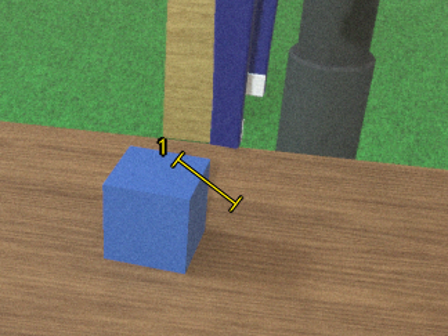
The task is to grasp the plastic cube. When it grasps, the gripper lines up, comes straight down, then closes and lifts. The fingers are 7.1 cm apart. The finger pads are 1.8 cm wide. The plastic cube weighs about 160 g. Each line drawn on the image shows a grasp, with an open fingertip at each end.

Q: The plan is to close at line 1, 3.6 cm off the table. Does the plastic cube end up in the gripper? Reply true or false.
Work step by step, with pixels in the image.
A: Open fingertips: (177, 159) and (235, 204)
Way in: clear.
The fingers overlap it by 2.0 cm from their tips.
They meet a corner or a slope.
That's too steep for friction to hold.
Answer: false
